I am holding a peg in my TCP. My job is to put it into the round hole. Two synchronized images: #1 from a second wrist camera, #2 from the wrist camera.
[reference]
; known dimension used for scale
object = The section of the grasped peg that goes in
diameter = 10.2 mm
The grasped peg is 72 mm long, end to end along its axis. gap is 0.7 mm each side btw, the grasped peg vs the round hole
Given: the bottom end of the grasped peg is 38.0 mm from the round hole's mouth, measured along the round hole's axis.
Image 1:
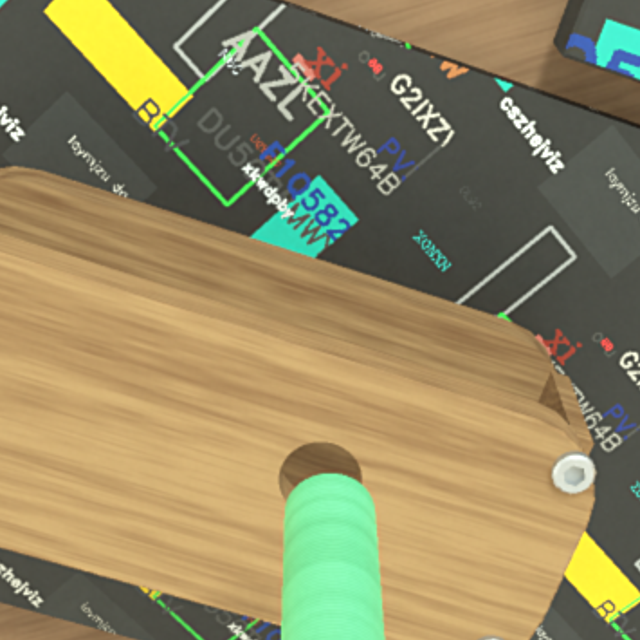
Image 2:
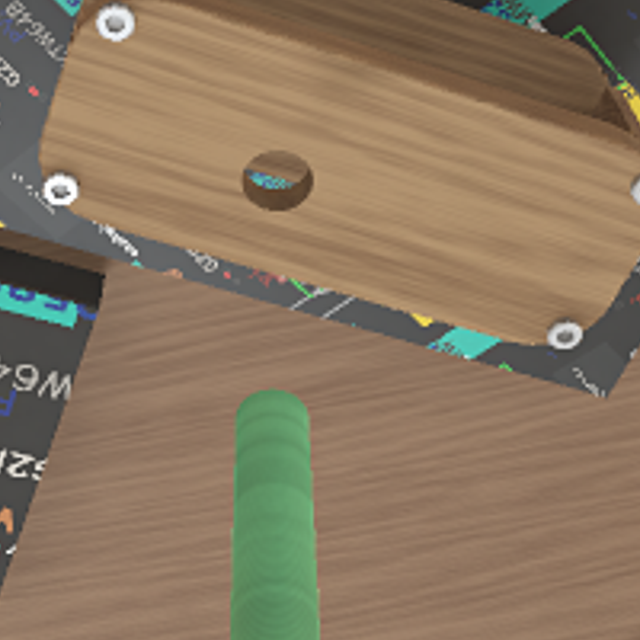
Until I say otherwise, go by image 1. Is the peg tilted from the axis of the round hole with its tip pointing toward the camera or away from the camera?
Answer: Toward
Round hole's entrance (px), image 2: (277, 181)
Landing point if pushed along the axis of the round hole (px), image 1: (328, 379)
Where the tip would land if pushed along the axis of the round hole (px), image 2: (268, 256)
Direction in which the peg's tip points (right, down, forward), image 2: [0.00, -0.43, 0.90]
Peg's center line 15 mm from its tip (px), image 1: (331, 580)
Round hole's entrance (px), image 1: (320, 480)
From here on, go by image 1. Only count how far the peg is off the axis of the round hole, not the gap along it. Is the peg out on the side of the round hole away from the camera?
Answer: No
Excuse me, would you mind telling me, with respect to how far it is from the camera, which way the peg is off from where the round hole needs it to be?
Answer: Too near the camera
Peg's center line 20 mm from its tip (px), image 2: (273, 517)
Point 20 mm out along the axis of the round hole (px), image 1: (320, 549)
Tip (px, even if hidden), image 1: (329, 509)
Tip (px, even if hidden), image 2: (271, 413)
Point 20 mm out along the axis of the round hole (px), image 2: (279, 252)
